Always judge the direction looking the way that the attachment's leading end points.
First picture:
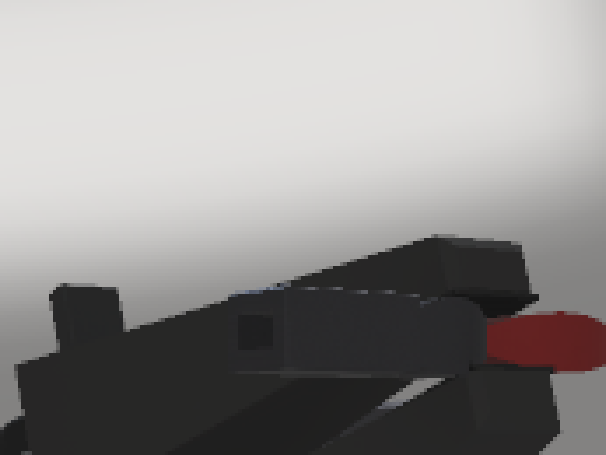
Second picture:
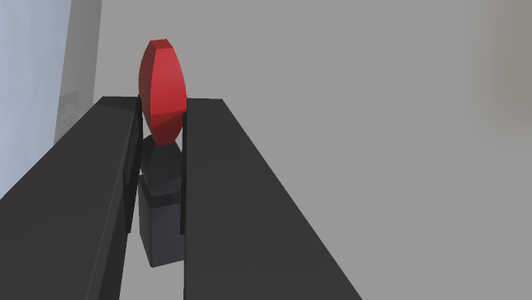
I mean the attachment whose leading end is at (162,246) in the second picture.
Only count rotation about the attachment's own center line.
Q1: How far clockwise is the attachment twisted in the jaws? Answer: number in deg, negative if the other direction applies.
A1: -18.7
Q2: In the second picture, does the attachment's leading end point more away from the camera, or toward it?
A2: Away
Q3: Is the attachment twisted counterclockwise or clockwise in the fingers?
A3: Counterclockwise
